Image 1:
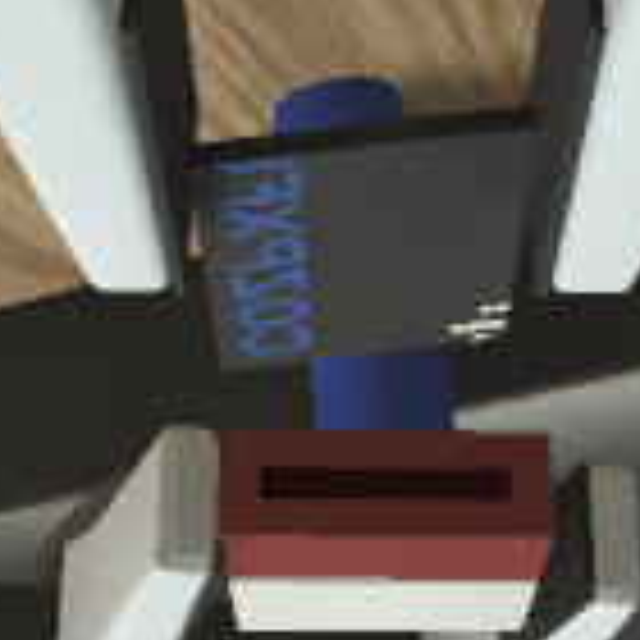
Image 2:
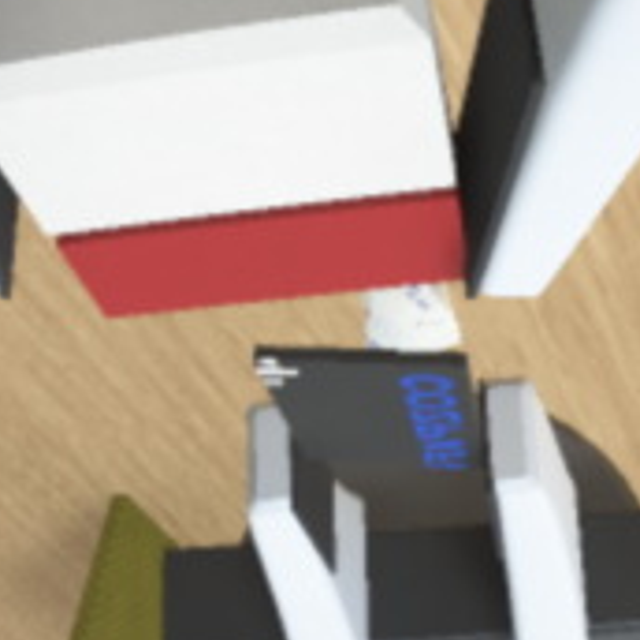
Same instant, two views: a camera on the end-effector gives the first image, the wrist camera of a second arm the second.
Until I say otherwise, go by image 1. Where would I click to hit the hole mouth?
x=386, y=482

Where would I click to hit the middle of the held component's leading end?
x=361, y=344

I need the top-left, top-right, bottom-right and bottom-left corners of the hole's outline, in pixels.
x=261, y=466, x=512, y=467, x=513, y=498, x=260, y=497

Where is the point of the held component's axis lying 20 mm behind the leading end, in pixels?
x=362, y=224

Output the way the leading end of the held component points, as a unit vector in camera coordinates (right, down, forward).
[-0.02, 0.42, 0.91]

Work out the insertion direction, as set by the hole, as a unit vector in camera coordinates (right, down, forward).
[-0.03, 0.42, 0.90]

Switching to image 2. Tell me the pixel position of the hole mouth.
x=282, y=244

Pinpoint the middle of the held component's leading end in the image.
x=358, y=355

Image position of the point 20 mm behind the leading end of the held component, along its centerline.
x=382, y=423

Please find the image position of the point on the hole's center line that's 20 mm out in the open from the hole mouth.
x=320, y=338

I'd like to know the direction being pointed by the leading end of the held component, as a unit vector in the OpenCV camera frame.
[-0.23, -0.41, -0.88]

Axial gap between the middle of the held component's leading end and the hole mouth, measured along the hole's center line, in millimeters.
28.2 mm

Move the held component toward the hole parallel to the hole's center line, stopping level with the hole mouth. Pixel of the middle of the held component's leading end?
x=312, y=226

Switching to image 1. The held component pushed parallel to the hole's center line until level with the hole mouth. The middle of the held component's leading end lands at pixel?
x=358, y=468

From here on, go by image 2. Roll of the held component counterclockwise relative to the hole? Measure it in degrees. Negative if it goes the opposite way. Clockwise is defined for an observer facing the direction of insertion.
8

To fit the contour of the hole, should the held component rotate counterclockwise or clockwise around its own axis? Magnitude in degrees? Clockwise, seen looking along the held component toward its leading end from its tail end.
Clockwise, 8°

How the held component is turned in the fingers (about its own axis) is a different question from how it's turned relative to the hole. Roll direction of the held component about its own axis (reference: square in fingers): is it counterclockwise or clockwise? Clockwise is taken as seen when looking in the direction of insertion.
Counterclockwise

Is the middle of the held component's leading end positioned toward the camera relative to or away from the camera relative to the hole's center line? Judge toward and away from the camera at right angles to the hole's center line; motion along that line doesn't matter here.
Away
